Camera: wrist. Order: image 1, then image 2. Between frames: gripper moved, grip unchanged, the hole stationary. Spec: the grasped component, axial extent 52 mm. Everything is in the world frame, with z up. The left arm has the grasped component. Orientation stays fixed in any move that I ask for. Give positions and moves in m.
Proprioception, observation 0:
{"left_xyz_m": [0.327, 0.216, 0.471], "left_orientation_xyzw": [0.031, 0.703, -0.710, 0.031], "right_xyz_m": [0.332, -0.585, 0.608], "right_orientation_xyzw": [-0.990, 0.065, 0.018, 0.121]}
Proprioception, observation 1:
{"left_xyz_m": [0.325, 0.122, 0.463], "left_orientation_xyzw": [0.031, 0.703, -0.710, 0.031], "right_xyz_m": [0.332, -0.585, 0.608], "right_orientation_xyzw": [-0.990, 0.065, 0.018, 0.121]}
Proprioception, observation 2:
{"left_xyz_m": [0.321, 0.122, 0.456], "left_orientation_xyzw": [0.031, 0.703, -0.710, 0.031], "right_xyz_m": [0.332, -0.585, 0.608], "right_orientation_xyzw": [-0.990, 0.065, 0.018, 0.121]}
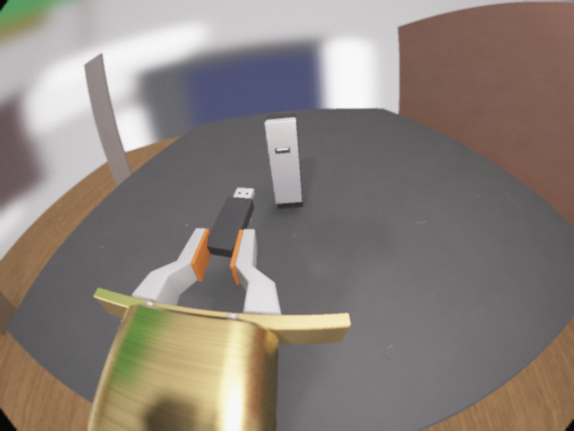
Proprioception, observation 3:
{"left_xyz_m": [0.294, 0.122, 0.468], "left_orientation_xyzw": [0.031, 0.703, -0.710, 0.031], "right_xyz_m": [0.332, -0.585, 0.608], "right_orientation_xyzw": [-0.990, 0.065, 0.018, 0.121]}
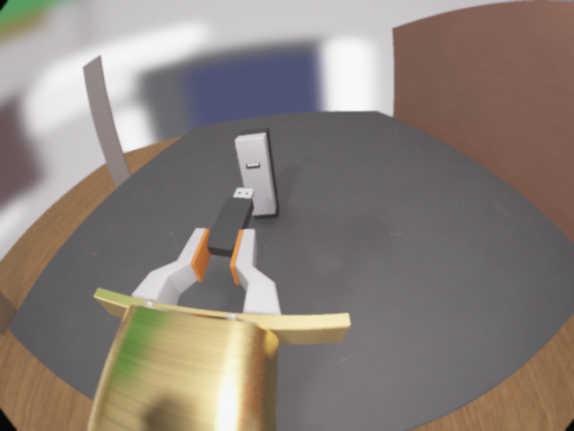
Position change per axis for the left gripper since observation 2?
[-0.027, 0.000, 0.012]

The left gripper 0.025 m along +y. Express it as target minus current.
[0.000, 0.025, 0.000]

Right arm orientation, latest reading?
[-0.990, 0.065, 0.018, 0.121]
